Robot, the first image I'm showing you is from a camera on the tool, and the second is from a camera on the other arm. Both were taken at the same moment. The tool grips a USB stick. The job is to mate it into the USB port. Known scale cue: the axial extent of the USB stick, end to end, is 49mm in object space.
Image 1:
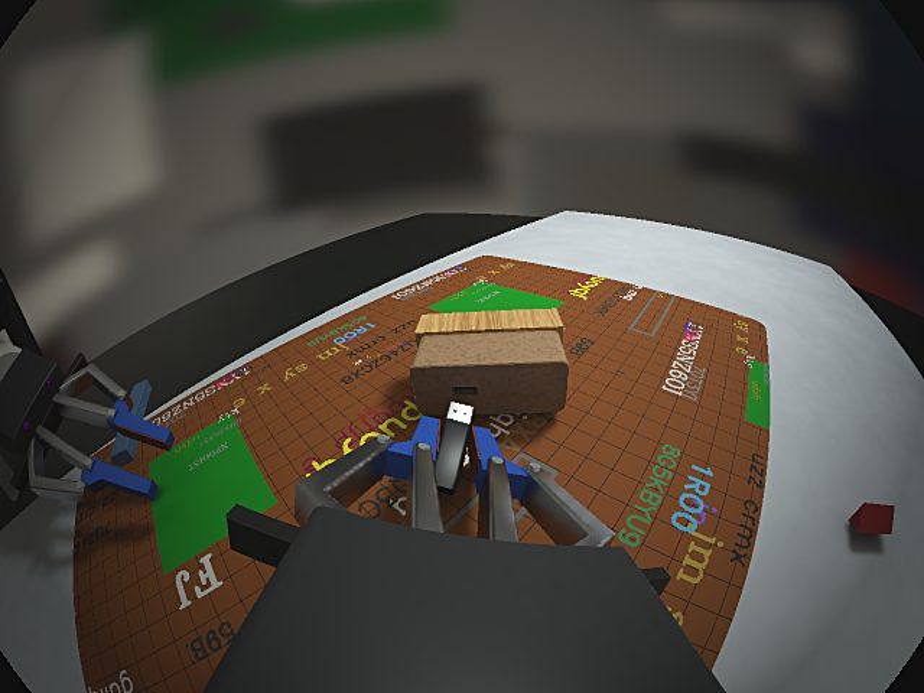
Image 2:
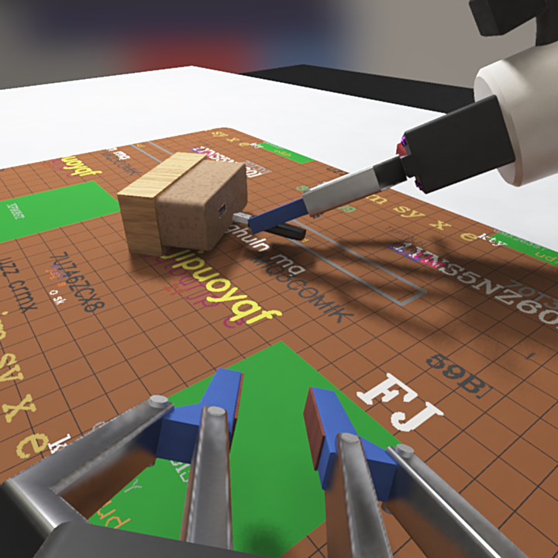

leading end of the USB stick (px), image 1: [461, 407]
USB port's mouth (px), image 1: [465, 390]
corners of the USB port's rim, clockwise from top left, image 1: [453, 387], [476, 386], [477, 394], [454, 394]
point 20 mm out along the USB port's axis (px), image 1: [462, 415]
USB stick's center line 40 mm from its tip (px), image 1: [445, 471]
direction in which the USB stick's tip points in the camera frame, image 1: [0.19, -0.62, 0.76]
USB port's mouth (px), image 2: [222, 210]
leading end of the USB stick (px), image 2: [236, 216]
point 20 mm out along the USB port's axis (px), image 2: [249, 213]
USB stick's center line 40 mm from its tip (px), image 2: [289, 231]
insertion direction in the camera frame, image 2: [-0.97, -0.13, 0.22]
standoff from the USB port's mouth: 10.4 mm
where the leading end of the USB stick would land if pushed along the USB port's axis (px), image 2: [221, 214]
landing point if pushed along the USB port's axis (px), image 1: [462, 394]
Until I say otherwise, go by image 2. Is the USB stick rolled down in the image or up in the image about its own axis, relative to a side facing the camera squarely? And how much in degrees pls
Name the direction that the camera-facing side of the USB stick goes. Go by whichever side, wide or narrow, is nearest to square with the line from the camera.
down, 12 degrees
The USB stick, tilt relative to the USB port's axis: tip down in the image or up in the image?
up
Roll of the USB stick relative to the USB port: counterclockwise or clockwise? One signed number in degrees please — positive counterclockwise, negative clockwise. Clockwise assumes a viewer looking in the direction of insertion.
-18
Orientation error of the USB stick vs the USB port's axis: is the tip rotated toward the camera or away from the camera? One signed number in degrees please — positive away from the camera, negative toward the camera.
3
